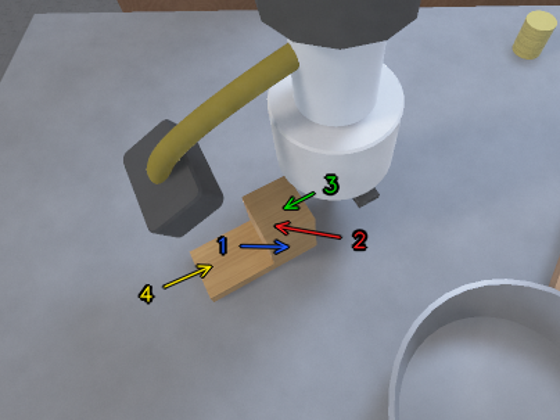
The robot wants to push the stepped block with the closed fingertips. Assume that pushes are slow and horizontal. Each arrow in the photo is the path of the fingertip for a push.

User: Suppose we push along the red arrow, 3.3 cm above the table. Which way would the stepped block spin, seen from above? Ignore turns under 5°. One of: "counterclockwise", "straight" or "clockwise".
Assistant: counterclockwise
